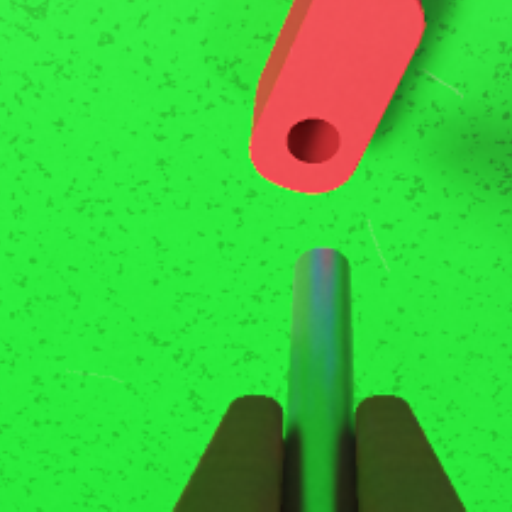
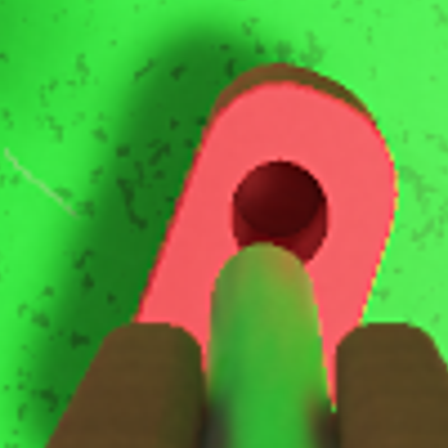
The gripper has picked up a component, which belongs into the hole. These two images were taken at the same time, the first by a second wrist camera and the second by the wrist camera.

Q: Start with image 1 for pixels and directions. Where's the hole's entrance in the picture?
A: [313, 141]

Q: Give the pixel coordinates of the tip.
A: [322, 270]

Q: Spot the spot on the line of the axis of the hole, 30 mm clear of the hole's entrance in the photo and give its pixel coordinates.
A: [311, 251]

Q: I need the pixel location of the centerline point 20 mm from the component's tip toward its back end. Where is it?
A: [321, 374]

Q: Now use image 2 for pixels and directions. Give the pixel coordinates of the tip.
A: [263, 303]

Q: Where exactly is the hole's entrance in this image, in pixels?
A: [279, 215]

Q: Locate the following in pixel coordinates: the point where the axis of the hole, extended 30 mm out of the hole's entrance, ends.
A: [283, 278]

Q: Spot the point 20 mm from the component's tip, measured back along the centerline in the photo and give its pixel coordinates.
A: [265, 374]

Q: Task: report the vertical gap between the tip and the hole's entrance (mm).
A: 35.2

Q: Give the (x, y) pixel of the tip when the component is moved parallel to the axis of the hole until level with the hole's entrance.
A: [262, 225]

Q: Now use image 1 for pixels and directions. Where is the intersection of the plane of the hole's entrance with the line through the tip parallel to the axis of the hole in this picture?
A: [322, 137]

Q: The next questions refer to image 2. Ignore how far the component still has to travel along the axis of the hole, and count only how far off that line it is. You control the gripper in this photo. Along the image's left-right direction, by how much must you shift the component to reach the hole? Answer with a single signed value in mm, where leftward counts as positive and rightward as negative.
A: -1.9 mm

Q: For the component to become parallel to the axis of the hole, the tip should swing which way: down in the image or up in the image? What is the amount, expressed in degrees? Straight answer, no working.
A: 2 degrees down

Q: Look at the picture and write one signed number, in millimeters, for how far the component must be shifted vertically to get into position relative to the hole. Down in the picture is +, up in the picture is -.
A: -0.9 mm

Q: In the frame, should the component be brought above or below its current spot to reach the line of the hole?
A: Above
